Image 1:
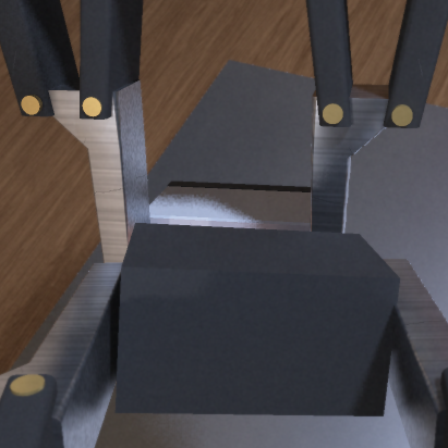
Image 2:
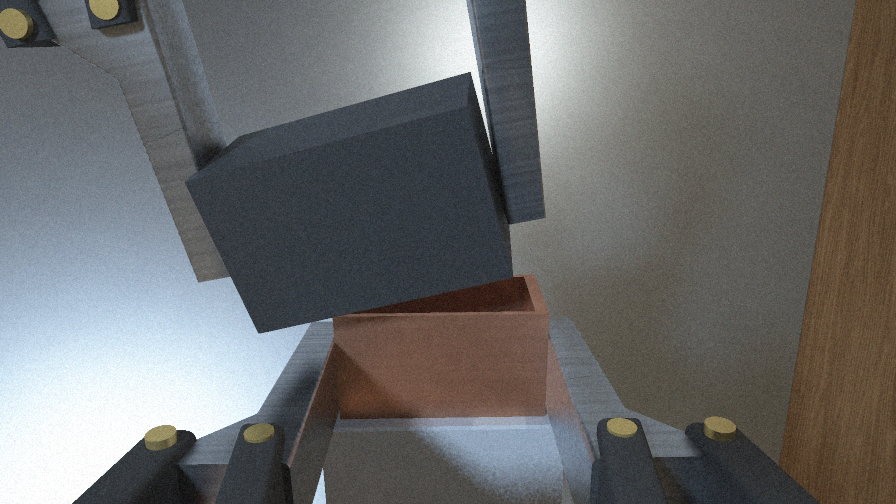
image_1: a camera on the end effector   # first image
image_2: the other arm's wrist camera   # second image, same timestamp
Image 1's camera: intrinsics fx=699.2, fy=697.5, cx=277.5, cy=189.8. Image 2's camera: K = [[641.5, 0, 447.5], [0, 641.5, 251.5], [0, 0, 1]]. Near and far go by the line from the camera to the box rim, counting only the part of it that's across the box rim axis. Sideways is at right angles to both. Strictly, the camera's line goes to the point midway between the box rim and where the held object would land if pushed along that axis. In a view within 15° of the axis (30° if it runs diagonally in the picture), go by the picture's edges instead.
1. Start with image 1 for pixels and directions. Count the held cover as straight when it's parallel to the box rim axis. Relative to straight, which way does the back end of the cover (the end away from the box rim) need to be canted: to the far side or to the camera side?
Far side
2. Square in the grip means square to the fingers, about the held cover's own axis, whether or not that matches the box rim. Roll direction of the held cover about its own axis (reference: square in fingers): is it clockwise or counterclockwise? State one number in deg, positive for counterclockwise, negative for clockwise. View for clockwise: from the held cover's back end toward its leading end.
-5
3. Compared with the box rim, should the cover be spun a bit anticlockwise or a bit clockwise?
anticlockwise
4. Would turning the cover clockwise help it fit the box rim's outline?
No.
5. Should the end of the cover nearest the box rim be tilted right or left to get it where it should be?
right
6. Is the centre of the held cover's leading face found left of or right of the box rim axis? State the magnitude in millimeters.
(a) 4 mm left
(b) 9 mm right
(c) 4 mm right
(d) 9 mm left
c
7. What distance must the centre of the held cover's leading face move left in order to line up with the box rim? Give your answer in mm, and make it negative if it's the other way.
4
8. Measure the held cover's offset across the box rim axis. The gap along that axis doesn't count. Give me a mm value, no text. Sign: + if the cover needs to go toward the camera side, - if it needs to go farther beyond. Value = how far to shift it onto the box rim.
-16
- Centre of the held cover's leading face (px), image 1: (245, 286)
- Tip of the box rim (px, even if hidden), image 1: (214, 313)
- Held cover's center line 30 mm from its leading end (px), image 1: (257, 341)
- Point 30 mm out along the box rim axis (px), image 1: (180, 383)
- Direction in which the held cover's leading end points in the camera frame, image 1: [-0.12, -0.20, 0.97]
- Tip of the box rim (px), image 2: (441, 294)
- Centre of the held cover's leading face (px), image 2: (391, 272)
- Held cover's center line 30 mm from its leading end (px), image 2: (340, 131)
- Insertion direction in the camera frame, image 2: [0.01, 0.95, 0.32]
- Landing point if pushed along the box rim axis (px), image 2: (393, 318)
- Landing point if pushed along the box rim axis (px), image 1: (253, 268)
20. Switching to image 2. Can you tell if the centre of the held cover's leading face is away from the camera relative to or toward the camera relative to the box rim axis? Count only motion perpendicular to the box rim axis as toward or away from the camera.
Toward
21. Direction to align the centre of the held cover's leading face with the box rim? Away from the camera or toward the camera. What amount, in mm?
Away, 12 mm
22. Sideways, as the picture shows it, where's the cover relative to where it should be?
Too far left
